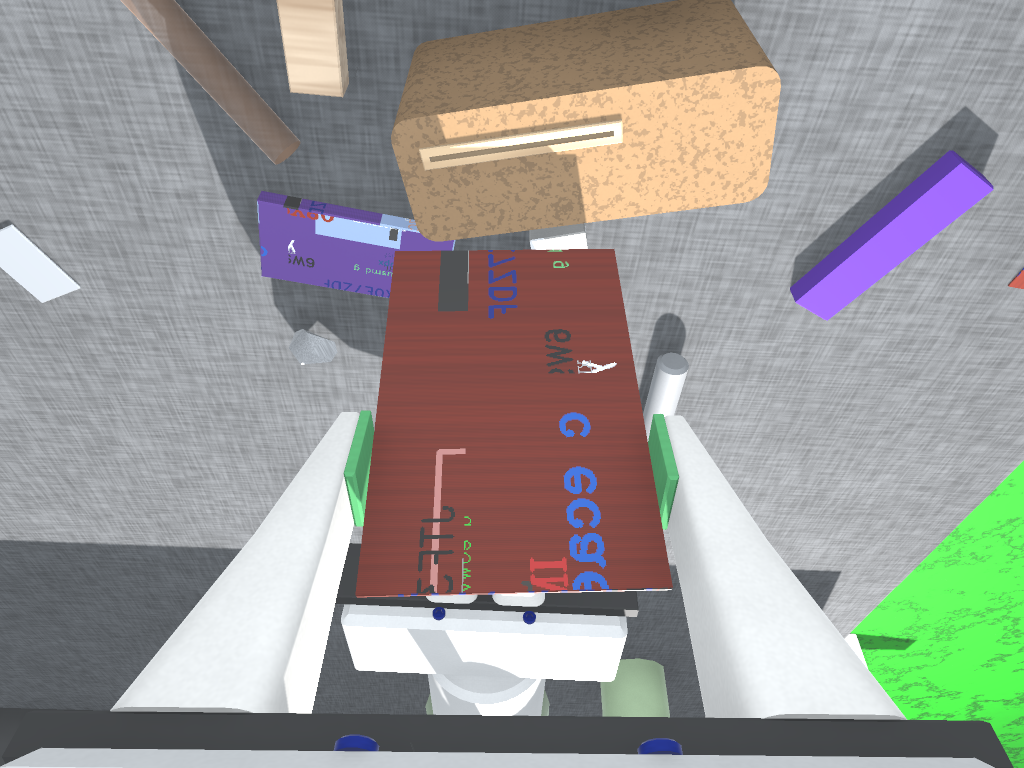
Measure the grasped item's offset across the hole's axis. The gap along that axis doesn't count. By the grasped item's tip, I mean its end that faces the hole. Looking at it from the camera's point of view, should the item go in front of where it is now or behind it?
front
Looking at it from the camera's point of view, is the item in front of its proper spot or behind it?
behind
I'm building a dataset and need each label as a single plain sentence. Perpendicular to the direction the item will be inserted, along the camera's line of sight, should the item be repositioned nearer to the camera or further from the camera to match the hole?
It should be repositioned nearer to the camera.
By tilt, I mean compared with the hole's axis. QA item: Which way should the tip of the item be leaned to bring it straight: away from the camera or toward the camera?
The tip should be leaned 6.3° away from the camera.
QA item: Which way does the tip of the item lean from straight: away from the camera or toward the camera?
The tip leans 6.3° toward the camera.
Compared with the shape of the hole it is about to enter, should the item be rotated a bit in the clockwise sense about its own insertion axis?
No
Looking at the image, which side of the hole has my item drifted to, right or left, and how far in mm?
Left, 3.8 mm
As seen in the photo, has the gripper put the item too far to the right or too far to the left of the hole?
It has put it too far to the left.
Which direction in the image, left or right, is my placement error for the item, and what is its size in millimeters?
Left, 3.8 mm
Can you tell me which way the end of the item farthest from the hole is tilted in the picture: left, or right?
Right
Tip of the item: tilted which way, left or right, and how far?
2.1° to the left
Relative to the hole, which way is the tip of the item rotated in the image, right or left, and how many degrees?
Left, 2.1 degrees
